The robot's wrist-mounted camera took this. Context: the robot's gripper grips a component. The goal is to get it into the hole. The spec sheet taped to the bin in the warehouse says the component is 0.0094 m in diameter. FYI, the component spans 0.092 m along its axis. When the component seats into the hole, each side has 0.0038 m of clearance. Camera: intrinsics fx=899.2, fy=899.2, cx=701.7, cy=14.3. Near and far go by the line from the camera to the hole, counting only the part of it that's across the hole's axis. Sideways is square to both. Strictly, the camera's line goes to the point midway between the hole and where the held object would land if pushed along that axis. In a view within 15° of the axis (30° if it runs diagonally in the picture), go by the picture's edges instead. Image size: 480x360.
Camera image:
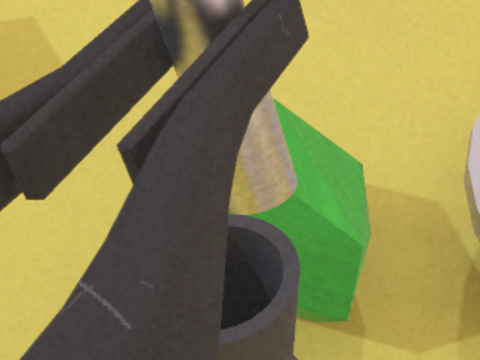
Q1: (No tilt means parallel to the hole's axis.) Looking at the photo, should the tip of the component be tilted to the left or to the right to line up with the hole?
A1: To the left.

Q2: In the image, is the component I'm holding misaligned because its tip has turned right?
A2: Yes

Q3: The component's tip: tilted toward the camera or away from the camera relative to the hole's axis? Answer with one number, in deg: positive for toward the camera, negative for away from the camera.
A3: 17

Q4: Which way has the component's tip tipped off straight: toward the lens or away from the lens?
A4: Toward the lens, by 17°.

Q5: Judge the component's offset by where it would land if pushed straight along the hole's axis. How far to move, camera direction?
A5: 2.0 mm toward the camera.

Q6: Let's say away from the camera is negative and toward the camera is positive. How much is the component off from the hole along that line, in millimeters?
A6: -2.0 mm
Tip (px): x=260, y=191
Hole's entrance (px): x=217, y=276
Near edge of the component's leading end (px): x=258, y=213
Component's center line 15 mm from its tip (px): x=230, y=99
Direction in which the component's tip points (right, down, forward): [0.01, 0.87, 0.49]
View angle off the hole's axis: 33 degrees
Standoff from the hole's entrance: 16.5 mm
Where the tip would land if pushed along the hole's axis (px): x=258, y=259
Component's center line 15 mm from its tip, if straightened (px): x=262, y=117
